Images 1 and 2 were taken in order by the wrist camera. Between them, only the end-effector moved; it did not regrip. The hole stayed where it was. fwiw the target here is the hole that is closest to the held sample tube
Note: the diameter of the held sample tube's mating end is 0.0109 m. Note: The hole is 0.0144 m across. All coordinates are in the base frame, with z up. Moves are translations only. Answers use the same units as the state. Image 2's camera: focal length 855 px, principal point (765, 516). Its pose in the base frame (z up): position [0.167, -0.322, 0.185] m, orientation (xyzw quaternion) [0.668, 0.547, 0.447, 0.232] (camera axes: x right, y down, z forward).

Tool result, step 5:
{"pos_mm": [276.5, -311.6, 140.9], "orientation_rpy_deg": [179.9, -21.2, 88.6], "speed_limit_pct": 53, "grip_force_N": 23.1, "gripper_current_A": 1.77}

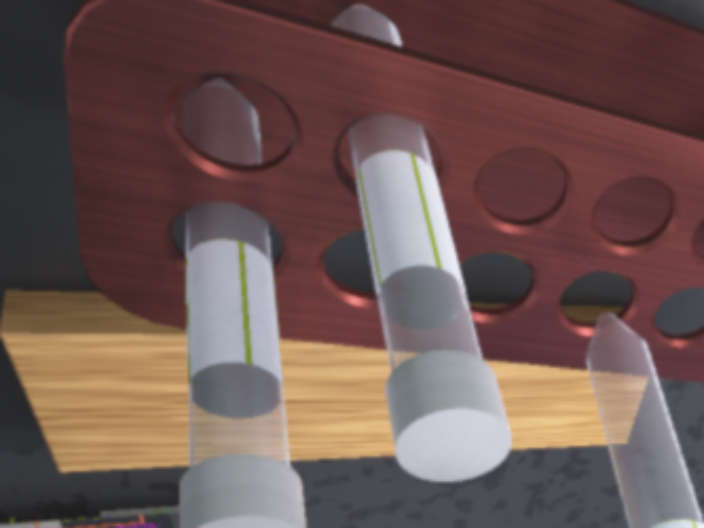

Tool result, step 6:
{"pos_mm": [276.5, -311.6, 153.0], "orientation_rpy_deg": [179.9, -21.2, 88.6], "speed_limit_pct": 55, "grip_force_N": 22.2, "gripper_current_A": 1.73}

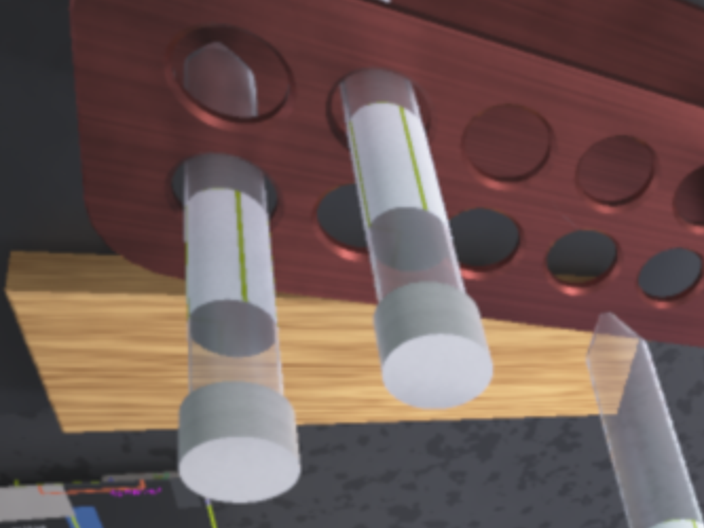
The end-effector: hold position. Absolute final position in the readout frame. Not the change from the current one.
[276.5, -311.6, 153.0]
